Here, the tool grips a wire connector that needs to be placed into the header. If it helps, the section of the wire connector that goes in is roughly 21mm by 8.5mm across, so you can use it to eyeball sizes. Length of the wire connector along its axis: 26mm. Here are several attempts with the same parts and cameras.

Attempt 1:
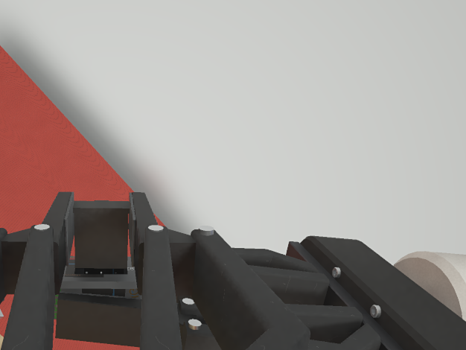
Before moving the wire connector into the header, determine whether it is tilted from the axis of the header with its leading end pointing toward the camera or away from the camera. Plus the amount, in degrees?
Away, 0.2°
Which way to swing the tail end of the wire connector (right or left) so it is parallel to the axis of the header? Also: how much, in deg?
Left, 0.1°
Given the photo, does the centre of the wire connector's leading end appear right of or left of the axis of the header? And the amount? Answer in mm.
0.0 mm
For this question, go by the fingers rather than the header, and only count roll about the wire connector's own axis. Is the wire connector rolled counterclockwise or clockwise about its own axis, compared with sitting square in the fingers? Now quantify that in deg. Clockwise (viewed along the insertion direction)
0.0°
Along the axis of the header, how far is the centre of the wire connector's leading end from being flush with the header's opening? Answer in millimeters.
2.3 mm

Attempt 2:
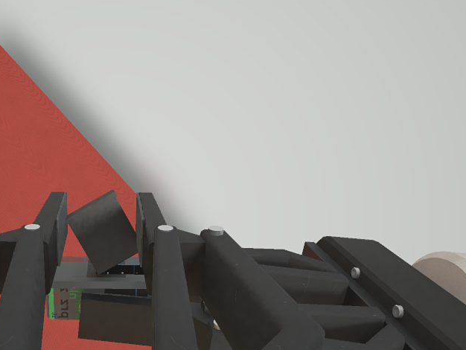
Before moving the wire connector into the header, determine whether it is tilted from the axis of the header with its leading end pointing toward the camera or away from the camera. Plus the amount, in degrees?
Toward, 6.3°
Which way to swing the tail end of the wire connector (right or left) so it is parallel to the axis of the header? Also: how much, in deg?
Right, 29.7°
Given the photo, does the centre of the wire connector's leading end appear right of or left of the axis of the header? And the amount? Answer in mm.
Left, 0.8 mm
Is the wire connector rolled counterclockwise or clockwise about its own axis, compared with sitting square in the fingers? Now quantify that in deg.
Counterclockwise, 6.2°
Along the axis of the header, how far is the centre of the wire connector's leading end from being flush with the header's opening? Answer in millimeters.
5.7 mm

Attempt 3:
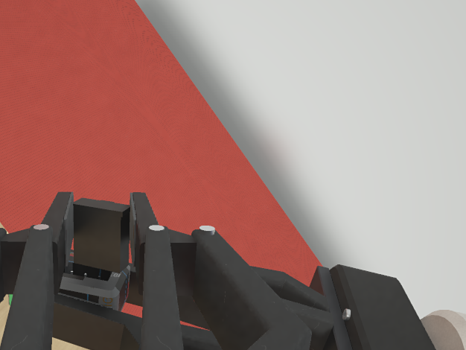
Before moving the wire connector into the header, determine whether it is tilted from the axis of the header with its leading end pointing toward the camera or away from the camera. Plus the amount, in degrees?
Toward, 5.8°
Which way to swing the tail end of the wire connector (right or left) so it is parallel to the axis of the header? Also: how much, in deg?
Right, 2.3°
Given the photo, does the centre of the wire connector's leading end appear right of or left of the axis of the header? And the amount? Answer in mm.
Right, 6.3 mm
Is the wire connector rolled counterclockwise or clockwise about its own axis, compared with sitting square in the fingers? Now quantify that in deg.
Clockwise, 26.5°
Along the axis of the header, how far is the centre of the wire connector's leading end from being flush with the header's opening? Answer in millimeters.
4.1 mm
